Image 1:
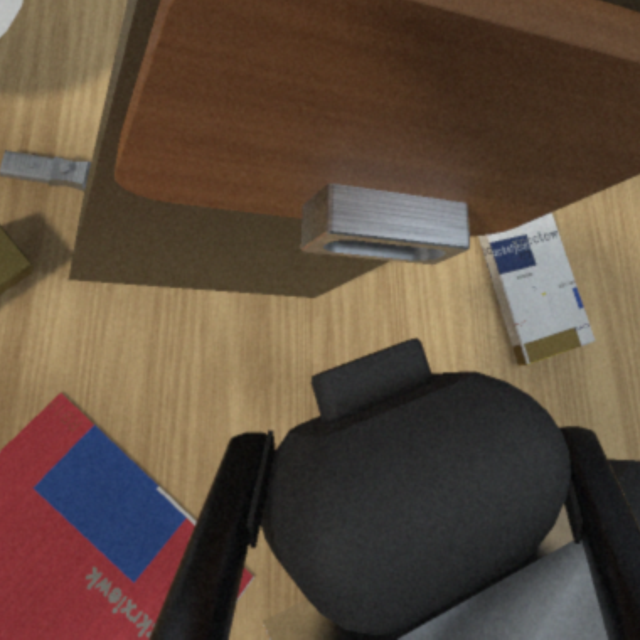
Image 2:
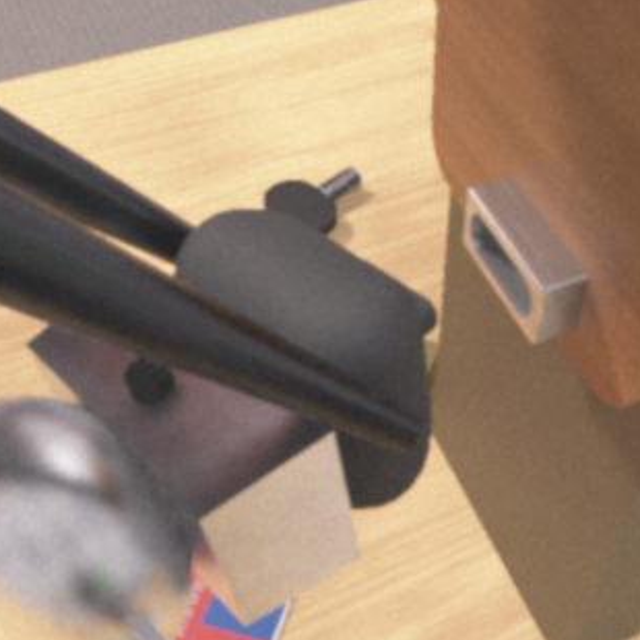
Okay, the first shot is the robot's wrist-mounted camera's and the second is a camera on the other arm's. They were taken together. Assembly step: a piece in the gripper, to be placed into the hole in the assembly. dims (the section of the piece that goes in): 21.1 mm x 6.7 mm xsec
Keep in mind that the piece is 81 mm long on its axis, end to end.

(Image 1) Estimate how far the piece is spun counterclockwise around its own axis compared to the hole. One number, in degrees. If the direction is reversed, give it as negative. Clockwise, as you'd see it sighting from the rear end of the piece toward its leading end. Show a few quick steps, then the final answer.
Across its leading end, its midline runs from (313, 376) to (415, 338)
Matched to the hole, that would run from (315, 375) to (412, 338)
So it's rolled about 8° counterclockwise
Answer: 8
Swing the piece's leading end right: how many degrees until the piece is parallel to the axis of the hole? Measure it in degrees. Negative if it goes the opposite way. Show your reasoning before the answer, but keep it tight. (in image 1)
Leading end at (365, 356)
30 mm back along its center line: (421, 533)
If it were straight, that would be at (364, 551)
The difference has a component of 56.9 px right
At about 6.07 px/mm, that's 56.9 / 6.07 = 9.4 mm
Its rear end leans asin(9.4 / 30) = 18° that way, so its leading end points left
Answer: 18
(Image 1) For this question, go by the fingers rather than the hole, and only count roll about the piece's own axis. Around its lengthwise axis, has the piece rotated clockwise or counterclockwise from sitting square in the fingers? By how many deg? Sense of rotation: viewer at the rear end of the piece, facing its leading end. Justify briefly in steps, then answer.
Across its leading end, its midline runs from (313, 376) to (415, 338)
Square in the fingers, that would run from (312, 375) to (418, 337)
So it's rolled about 21° clockwise
Answer: clockwise, 21 deg
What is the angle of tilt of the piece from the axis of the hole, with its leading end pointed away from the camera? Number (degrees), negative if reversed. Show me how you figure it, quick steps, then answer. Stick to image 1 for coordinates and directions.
If it were straight, the piece would be seen about 84° from end-on
It's seen about 93° from end-on
Its rear end leans 93 - 84 = 9° farther from the camera, so its leading end points closer to the camera
Answer: -9
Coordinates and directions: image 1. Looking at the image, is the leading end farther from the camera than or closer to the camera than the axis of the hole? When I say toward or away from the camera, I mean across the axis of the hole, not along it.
farther
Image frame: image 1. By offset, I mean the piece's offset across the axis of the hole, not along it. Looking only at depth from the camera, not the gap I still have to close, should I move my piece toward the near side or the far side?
Toward the near side.
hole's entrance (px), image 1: (385, 250)
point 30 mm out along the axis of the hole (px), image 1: (386, 423)
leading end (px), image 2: (398, 292)
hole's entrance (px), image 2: (499, 265)
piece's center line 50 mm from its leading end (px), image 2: (166, 458)
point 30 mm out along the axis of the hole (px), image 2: (347, 313)
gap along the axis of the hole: 18.9 mm
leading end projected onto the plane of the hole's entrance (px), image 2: (490, 263)
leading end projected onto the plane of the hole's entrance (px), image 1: (366, 251)
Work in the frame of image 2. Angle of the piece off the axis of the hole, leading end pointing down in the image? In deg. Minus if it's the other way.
-16
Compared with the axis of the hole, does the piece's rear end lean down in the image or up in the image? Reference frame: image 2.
down
